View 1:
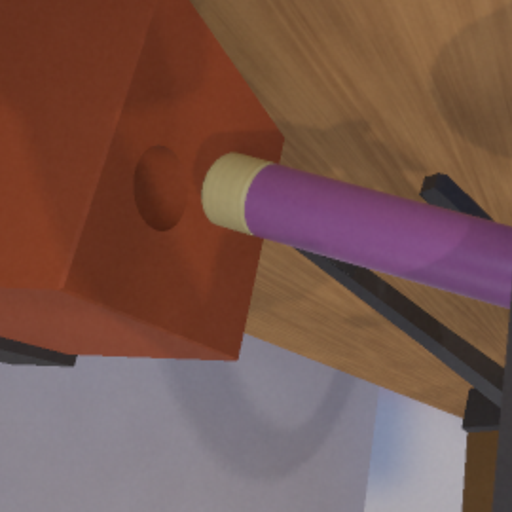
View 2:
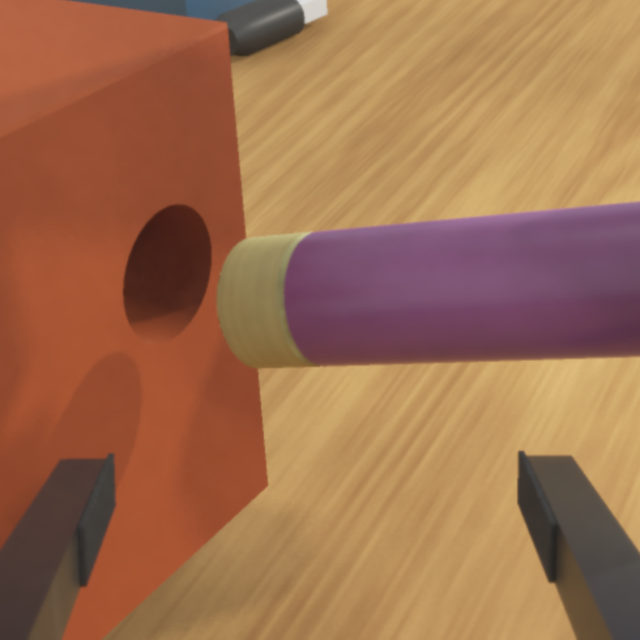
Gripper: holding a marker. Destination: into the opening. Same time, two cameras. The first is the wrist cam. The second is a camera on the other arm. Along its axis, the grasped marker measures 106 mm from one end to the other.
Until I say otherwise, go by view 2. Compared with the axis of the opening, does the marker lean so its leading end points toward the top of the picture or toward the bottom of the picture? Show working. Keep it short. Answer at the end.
Leading end at x=251, y=303
30 mm back along its center line: x=468, y=289
If it were straight, that would be at x=471, y=359
The difference has a component of 66.4 px toward the top of the picture
At about 8.98 px/mm, that's 66.4 / 8.98 = 7.4 mm
Its rear end leans asin(7.4 / 30) = 14° that way, so its leading end points toward the bottom of the picture
=> Down

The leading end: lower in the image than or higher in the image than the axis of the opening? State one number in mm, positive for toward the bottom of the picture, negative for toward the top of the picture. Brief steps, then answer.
Leading end at x=251, y=303, opening at x=169, y=274
Gap along the axis ≈ 13.0 mm
Pushed straight in, it lands at x=167, y=281
Its miss has a component of 7.6 px toward the bottom of the picture
Scale that way ≈ 7.89 px/mm
Offset = 7.6 / 7.89 = 1.0 mm
=> 1.0

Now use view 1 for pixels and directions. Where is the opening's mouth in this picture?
x=162, y=188

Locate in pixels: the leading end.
x=225, y=188

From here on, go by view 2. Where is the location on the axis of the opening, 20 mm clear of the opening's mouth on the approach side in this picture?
x=300, y=307

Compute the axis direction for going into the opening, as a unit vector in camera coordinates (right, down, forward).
[-0.84, -0.20, 0.50]

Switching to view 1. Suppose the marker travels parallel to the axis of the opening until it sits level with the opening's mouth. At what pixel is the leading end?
x=164, y=185

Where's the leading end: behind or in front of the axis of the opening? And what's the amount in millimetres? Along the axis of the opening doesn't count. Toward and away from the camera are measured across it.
Behind, 0.8 mm

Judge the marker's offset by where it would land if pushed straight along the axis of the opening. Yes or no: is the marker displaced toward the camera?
No
